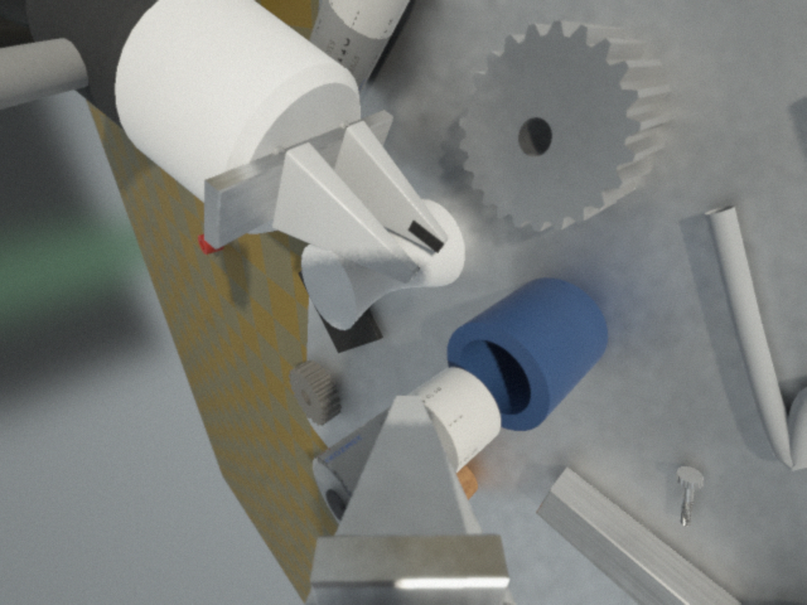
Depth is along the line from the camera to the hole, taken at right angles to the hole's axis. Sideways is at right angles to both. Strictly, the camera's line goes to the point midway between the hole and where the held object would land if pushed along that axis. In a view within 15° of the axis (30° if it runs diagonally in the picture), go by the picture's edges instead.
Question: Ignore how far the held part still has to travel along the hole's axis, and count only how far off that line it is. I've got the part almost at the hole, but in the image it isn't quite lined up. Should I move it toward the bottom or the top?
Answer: top

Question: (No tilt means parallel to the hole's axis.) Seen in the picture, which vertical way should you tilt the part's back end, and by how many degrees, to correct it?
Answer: Down, 2°

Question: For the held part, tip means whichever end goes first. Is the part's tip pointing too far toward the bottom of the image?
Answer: Yes

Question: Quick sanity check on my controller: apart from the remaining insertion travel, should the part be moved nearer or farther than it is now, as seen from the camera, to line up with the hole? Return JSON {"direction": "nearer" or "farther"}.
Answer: {"direction": "nearer"}

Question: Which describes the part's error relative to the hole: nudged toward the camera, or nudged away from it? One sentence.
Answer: It's nudged away from the camera.
